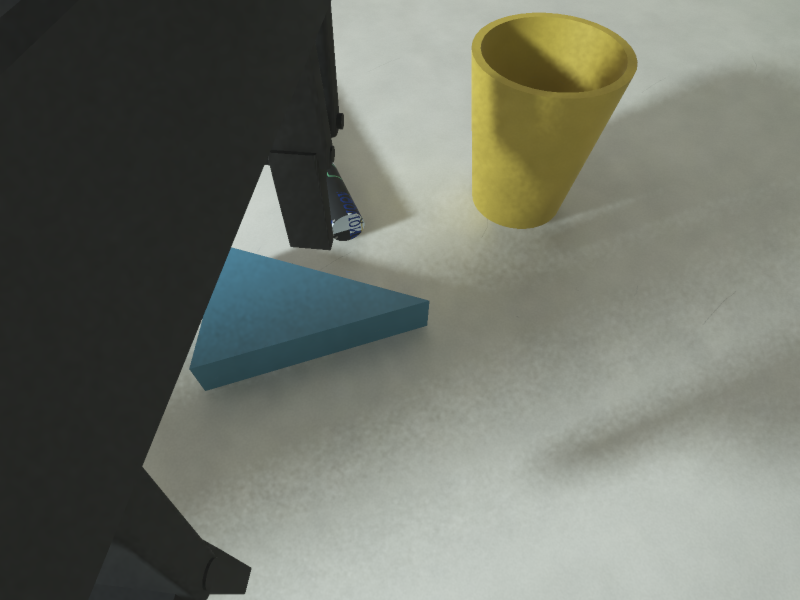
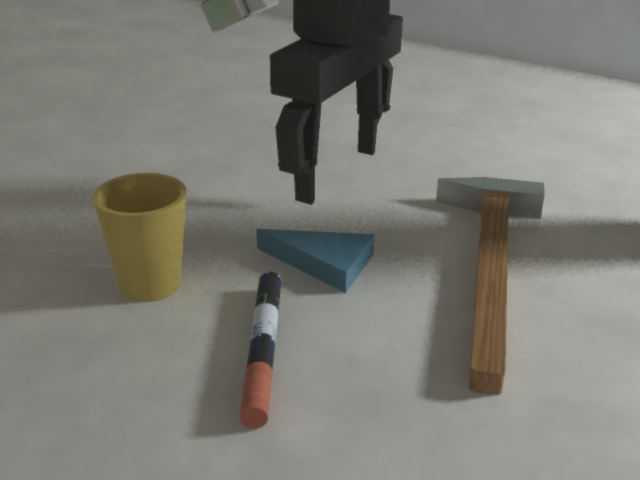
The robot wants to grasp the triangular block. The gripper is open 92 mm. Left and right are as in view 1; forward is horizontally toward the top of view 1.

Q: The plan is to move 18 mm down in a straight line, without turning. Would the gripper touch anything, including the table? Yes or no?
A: No
